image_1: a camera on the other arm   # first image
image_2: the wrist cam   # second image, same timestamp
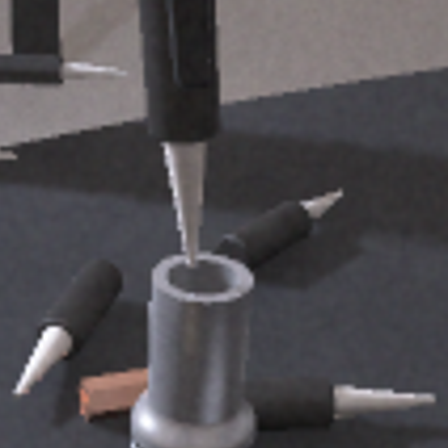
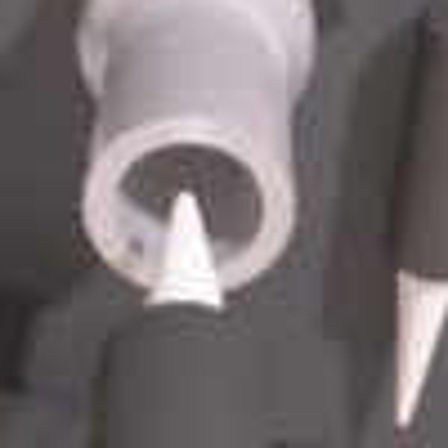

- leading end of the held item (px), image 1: (191, 265)
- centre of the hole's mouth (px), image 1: (202, 277)
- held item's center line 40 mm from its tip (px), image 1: (182, 101)
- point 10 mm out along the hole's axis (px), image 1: (204, 238)
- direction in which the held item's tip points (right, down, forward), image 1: [0.09, 0.79, 0.60]
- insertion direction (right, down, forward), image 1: [0.01, 0.79, 0.61]
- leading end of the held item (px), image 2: (184, 203)
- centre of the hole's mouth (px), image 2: (188, 208)
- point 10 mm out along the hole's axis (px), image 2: (186, 258)
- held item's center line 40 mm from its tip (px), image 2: (182, 416)
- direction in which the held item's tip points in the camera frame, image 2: [0.01, -0.39, 0.92]
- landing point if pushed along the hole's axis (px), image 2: (185, 186)
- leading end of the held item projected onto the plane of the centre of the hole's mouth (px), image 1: (191, 278)

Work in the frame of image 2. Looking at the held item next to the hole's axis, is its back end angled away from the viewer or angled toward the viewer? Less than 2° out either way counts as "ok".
toward

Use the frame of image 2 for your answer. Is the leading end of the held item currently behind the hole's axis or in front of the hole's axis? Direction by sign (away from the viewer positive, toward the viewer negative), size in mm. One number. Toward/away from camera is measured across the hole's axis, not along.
-3

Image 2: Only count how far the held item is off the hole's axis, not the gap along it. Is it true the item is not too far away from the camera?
Yes

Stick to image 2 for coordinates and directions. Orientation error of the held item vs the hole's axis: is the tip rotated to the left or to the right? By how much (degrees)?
left, 1°

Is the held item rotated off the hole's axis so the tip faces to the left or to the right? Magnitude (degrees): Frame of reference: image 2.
left, 1°
